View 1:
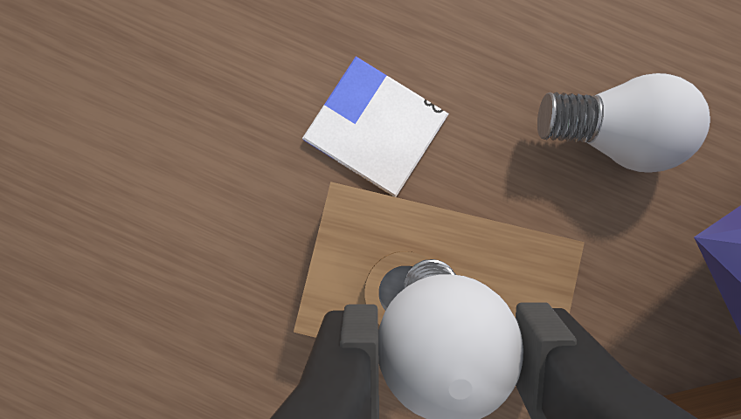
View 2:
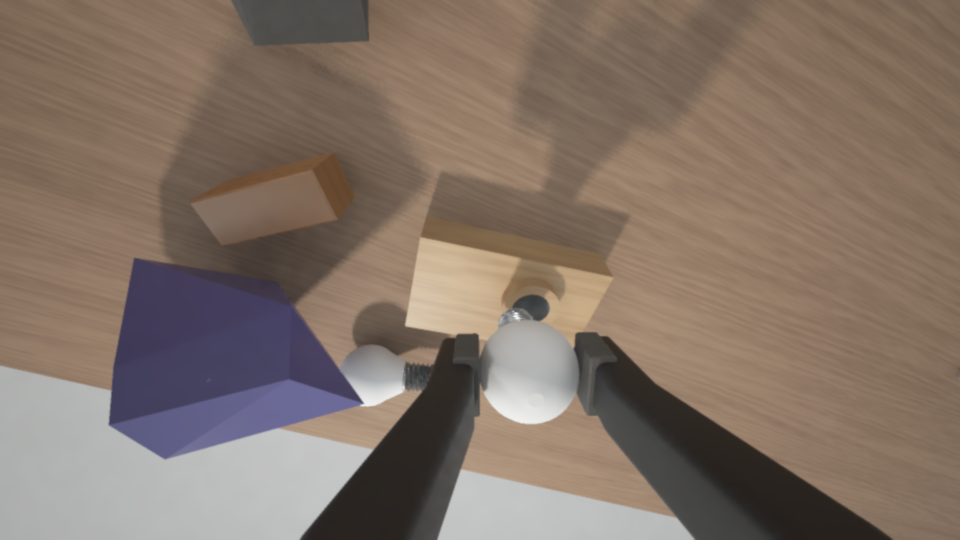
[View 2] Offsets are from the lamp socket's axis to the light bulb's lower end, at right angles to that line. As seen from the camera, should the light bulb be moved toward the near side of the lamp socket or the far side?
near
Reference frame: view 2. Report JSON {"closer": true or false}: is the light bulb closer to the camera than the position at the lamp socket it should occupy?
{"closer": false}
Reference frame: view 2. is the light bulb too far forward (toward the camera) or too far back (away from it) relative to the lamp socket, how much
too far back, 1.6 mm
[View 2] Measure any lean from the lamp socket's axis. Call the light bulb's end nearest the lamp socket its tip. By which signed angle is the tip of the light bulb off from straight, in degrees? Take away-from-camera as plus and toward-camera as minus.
+18°
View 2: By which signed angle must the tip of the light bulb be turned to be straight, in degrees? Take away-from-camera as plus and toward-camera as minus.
-18°
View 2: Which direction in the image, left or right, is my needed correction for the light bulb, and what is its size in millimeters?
Right, 6.5 mm
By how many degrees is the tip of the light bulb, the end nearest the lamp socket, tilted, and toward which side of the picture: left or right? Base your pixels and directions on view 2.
4° to the left
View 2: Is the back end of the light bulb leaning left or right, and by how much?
Right, 4°
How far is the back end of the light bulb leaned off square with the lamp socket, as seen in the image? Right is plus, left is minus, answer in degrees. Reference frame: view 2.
4°
